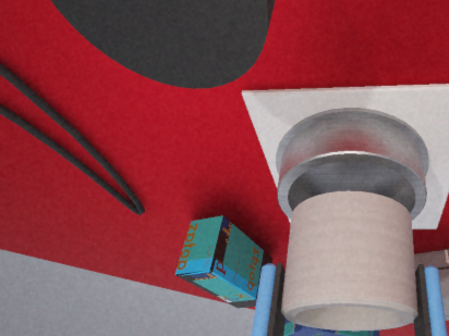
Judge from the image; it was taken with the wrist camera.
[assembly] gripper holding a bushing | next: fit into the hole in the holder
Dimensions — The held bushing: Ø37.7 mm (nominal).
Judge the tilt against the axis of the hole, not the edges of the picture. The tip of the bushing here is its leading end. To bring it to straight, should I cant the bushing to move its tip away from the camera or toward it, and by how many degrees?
Tip away from the camera, 4°
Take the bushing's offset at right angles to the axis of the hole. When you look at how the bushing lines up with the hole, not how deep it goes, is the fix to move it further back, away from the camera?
No
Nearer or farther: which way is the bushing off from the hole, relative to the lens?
Farther
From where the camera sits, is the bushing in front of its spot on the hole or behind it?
behind
